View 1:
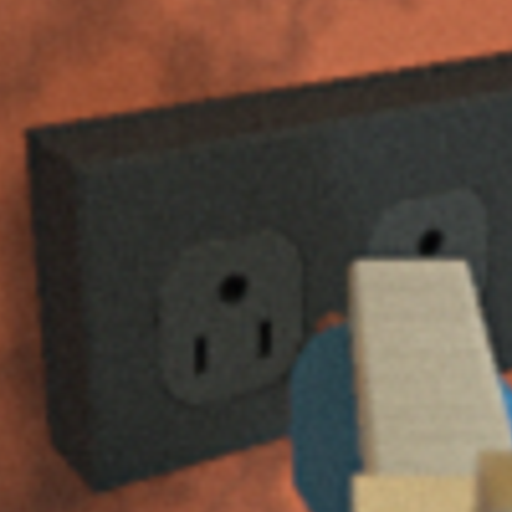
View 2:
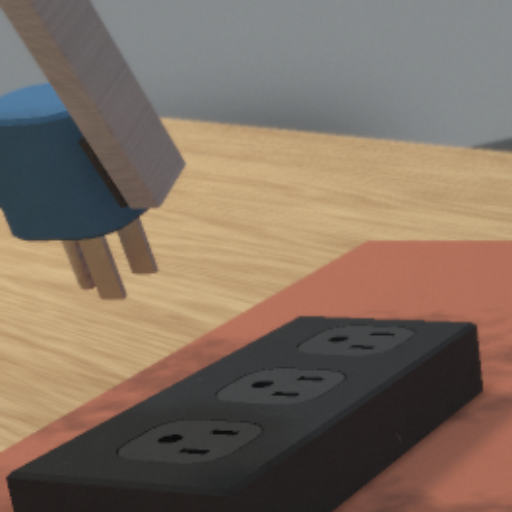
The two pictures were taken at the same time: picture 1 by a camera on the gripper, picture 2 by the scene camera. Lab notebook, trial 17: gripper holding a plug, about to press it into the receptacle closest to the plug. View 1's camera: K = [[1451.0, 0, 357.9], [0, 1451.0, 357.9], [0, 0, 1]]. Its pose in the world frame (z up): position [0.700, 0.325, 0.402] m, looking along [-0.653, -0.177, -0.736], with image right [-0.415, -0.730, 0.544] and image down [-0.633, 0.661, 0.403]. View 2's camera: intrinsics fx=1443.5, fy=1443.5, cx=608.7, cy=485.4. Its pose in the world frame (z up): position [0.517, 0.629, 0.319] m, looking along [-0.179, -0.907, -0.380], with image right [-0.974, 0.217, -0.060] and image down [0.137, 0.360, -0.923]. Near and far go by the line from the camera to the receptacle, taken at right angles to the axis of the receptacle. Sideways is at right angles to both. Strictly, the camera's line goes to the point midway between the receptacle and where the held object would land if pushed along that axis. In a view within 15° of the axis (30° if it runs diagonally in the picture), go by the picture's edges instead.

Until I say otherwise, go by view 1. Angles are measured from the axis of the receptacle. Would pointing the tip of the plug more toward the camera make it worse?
No
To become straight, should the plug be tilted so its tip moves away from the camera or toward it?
It should be tilted so its tip moves toward the camera.
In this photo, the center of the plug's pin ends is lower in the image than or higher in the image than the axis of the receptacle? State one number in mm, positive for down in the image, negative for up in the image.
-4
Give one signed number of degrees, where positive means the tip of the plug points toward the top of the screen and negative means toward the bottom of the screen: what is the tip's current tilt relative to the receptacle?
7
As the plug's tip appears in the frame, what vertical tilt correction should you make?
Tip tilted down
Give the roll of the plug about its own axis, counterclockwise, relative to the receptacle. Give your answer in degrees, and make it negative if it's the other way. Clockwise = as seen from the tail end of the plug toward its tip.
0
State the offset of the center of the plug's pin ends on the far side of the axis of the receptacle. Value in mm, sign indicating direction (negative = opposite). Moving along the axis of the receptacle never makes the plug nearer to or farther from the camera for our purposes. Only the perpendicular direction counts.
-11
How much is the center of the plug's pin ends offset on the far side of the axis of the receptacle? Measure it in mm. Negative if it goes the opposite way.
-11
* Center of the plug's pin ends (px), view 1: (331, 363)
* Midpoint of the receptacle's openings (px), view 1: (233, 320)
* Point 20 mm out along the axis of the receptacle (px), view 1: (292, 367)
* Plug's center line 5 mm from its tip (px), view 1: (343, 378)
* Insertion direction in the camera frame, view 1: [-0.54, -0.40, 0.74]
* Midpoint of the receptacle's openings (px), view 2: (191, 440)
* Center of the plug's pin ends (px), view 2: (111, 285)
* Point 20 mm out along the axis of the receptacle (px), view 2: (176, 360)
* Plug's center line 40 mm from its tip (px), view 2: (46, 115)
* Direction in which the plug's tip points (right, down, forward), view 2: [0.16, 0.83, 0.54]
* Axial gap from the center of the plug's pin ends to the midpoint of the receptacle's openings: 39 mm
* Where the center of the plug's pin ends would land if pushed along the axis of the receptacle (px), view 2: (142, 444)
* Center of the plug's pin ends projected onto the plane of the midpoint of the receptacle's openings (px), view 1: (208, 269)
